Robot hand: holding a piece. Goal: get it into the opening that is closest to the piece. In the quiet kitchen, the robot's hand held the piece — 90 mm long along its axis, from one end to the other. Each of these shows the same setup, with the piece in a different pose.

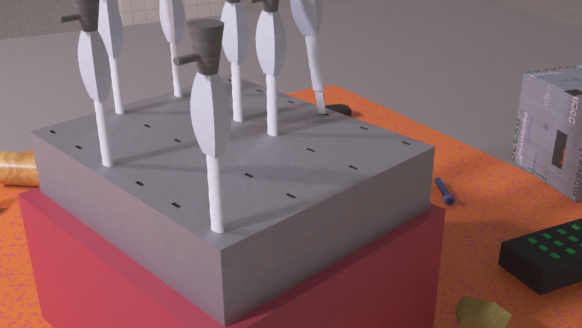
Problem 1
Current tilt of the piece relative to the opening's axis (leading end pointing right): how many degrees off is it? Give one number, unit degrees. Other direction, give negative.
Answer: 8
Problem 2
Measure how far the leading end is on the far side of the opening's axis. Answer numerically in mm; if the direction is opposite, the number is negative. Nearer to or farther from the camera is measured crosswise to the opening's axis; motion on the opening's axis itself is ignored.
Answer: 1
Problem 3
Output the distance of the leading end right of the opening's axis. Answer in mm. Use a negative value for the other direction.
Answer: -2
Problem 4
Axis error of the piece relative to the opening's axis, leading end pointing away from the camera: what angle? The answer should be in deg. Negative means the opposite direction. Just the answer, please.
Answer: 9
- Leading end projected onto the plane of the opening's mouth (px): (322, 113)
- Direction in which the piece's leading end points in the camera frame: [0.15, 0.82, 0.56]

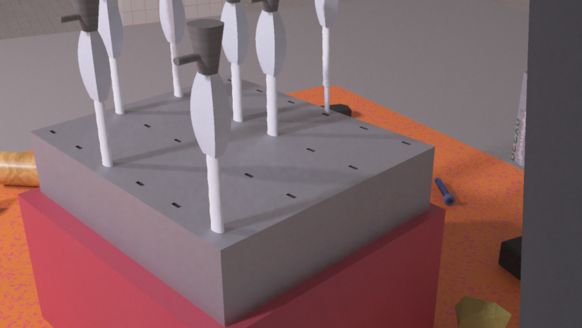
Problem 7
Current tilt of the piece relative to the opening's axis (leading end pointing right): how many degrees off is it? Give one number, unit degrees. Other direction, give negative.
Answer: 1
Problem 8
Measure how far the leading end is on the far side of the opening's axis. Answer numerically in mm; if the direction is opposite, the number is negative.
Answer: 1
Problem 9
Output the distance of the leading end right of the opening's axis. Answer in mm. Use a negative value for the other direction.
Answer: 1
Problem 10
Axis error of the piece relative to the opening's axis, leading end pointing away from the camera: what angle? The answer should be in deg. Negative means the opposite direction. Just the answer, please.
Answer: -2
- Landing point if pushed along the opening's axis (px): (327, 113)
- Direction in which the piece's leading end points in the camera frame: [0.03, 0.91, 0.40]

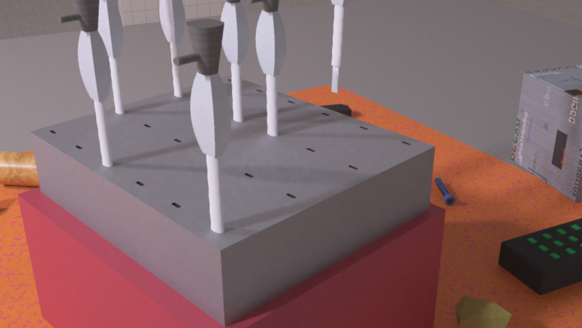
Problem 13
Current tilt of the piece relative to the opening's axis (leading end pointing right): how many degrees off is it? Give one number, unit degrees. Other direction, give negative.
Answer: -2
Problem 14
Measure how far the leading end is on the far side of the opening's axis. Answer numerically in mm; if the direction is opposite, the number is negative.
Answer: 5
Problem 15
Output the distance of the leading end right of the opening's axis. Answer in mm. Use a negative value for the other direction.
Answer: 5
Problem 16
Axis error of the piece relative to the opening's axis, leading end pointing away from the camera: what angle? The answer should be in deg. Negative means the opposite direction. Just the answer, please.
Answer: -3
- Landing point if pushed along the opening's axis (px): (334, 111)
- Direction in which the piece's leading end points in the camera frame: [-0.03, 0.93, 0.38]

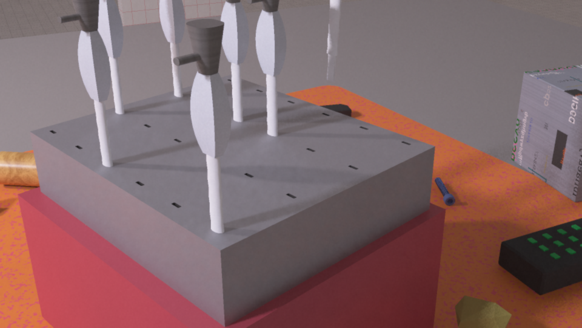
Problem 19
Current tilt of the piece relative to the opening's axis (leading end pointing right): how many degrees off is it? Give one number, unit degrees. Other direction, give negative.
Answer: -2
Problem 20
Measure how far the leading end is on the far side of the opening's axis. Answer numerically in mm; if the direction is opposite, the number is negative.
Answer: -3
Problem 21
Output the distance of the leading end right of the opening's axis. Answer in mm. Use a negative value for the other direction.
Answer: 2
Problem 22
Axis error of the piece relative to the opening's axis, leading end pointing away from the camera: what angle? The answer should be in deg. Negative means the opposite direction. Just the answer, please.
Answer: 4
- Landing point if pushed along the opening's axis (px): (329, 116)
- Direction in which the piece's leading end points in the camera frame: [-0.03, 0.87, 0.50]

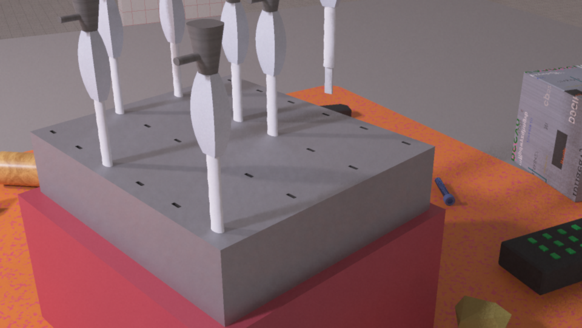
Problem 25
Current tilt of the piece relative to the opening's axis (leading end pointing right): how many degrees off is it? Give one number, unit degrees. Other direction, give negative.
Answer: 0
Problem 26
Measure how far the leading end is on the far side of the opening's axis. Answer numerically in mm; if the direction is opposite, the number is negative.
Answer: 2
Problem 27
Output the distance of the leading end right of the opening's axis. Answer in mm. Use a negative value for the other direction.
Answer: 1
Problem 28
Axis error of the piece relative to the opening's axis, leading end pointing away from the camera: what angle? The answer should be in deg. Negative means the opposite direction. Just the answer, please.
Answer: 0
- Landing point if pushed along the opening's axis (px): (328, 113)
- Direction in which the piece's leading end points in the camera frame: [0.01, 0.90, 0.43]

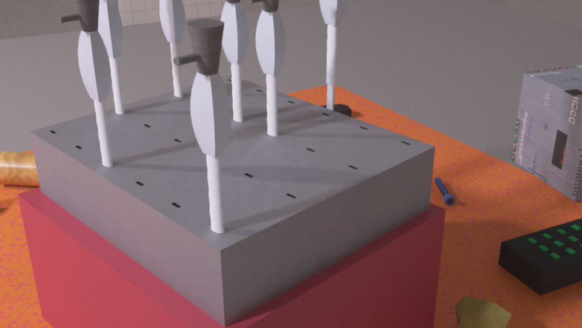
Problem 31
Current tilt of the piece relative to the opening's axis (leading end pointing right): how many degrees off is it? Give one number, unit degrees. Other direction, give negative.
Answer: -1
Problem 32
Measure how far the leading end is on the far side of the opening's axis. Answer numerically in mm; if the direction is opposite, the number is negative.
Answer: 3
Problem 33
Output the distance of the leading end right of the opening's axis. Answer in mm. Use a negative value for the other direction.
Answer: 2
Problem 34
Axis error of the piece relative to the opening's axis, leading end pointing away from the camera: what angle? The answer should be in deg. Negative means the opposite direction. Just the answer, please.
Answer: 0
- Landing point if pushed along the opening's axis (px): (330, 112)
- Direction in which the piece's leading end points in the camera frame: [0.00, 0.90, 0.43]

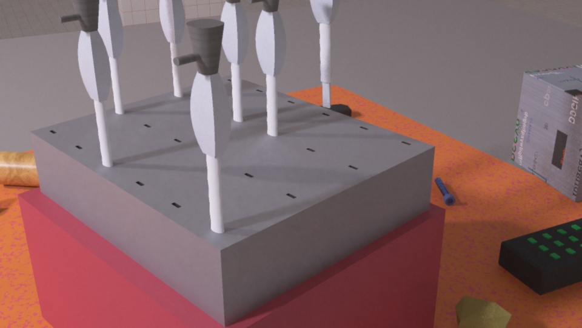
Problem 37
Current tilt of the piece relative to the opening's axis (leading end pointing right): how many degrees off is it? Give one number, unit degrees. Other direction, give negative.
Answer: 2
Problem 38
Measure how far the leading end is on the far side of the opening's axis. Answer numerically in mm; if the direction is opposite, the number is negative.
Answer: 1
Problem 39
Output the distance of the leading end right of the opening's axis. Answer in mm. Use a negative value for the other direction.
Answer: 0
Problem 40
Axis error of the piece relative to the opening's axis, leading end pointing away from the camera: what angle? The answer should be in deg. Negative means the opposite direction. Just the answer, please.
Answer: 2
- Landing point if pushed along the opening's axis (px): (326, 113)
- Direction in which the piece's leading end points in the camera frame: [0.04, 0.89, 0.46]

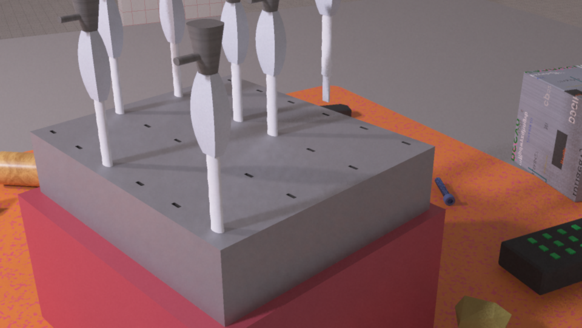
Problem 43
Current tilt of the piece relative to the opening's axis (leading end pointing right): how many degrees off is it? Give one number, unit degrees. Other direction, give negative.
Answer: 0
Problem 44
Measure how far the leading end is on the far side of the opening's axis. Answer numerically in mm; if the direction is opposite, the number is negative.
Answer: 0
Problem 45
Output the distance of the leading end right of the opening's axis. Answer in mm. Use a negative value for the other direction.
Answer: 0
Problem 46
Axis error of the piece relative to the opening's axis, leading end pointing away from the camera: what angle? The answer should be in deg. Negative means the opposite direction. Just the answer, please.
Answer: 0
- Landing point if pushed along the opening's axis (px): (325, 114)
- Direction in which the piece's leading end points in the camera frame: [0.01, 0.90, 0.43]
